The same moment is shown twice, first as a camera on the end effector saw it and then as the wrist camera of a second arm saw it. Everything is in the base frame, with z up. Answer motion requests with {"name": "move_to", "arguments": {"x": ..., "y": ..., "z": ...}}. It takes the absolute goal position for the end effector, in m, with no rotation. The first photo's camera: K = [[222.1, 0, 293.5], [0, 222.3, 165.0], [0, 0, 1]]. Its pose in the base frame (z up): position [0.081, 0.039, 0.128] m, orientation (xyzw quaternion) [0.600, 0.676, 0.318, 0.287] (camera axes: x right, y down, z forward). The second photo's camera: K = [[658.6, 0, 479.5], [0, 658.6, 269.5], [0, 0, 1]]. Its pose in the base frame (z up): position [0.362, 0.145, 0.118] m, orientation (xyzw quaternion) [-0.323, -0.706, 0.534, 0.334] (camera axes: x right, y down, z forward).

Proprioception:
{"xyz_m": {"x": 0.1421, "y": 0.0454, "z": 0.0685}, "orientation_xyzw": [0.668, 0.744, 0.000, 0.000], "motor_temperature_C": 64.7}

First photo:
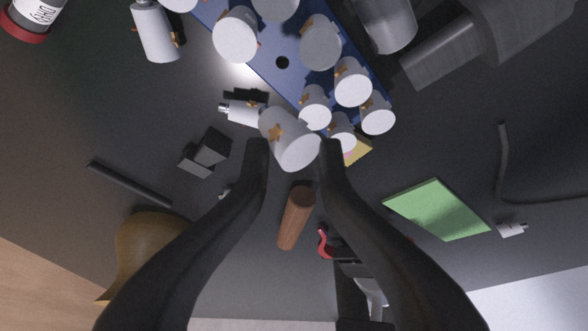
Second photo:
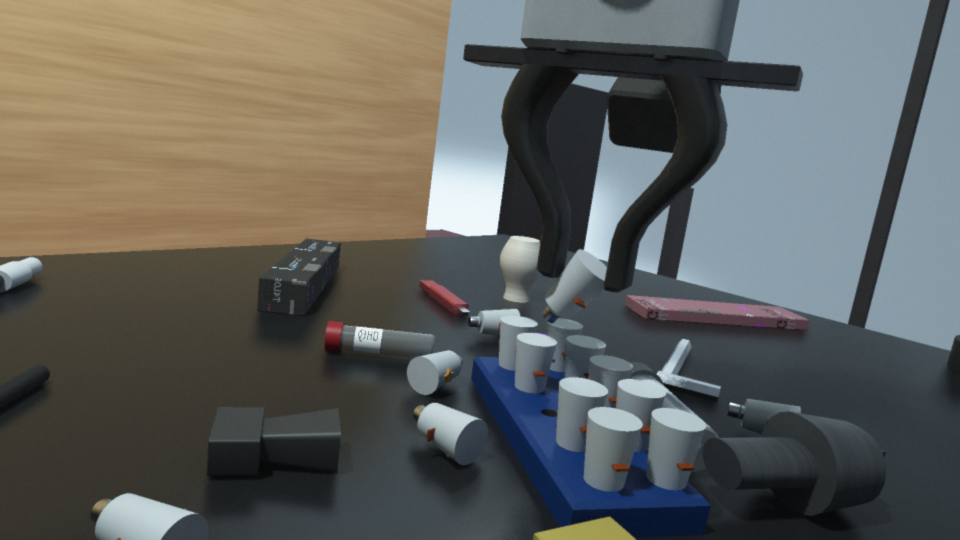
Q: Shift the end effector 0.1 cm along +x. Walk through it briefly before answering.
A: Now at {"x": 0.1421, "y": 0.0454, "z": 0.0685}
Move by {"x": 0.0010, "y": 0.0000, "z": 0.0000}
x: 0.1421 + 0.0010 = 0.1431
y: 0.0454 + 0.0000 = 0.0454
z: 0.0685 + 0.0000 = 0.0685
So: {"name": "move_to", "arguments": {"x": 0.1431, "y": 0.0454, "z": 0.0685}}
